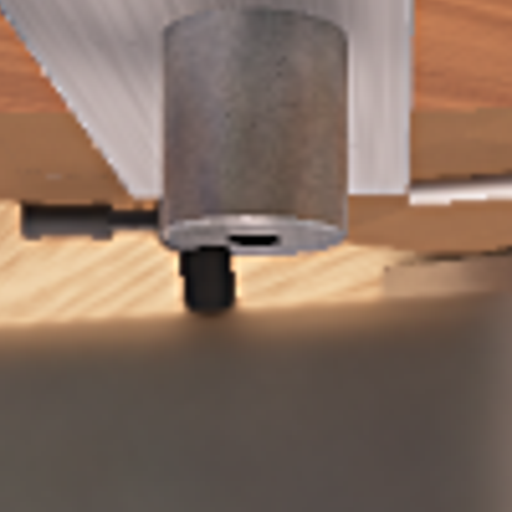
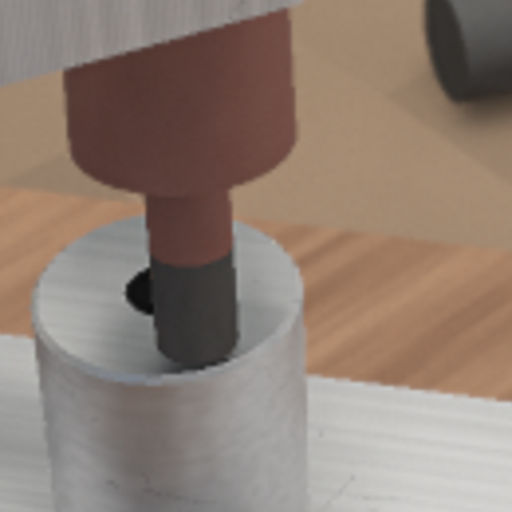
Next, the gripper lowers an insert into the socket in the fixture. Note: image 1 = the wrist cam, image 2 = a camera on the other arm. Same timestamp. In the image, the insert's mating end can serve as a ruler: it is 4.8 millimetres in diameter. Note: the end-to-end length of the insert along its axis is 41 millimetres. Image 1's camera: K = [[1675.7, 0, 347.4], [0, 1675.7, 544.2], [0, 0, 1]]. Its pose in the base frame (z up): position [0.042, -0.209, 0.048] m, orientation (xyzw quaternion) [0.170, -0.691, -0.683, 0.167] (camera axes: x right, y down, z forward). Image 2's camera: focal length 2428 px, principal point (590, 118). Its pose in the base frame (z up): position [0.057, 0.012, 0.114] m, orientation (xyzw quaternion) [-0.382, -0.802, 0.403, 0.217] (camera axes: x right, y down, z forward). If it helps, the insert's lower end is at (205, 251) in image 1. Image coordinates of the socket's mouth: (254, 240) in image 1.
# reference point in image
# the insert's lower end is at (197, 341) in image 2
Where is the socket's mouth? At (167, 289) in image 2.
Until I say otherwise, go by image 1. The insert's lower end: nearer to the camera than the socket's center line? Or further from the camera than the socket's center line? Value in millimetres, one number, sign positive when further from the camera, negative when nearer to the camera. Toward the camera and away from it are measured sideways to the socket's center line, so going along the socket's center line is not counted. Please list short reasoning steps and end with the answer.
Image 1: tip at (205, 251), socket at (254, 240)
Image 2: tip at (197, 341), socket at (167, 289)
Let g be the gap along the axis, d the offset away from image 1's camera, and s the offset to the right in image 1
s ≈ -4.3 mm
In image 1 it looks 1.1 mm out along the axis: 0.98 g + 0.19 d = 1.1
In image 2 it looks 1.5 mm across the axis (right is positive): 0.9 d + 0.43 s = 1.5
Solving: g = 0.4 mm, d = 3.7 mm
Final answer: 3.7
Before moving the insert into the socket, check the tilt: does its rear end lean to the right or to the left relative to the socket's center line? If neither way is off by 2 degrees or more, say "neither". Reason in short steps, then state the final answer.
Tip at (205, 251)
10 mm back along its center line: (216, 361)
If it were straight, that would be at (204, 363)
The difference has a component of 11.3 px to the right
At about 11.2 px/mm, that's 11.3 / 11.2 = 1.0 mm
Its rear end leans asin(1.0 / 10) = 6° that way, so its tip points to the left
Final answer: Right
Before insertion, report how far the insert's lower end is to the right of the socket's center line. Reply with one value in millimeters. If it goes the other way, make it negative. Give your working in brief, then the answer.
Tip at (205, 251), socket at (254, 240)
Gap along the axis ≈ 0.4 mm
Pushed straight in, it lands at (205, 247)
Its miss has a component of 49.1 px to the left
Scale that way ≈ 11.29 px/mm
Offset = 49.1 / 11.29 = 4.3 mm
Final answer: -4.3
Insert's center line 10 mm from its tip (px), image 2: (187, 195)
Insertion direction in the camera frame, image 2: [-0.04, 0.81, 0.58]
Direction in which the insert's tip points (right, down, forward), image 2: [-0.02, 0.87, 0.49]
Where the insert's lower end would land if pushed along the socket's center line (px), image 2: (198, 347)
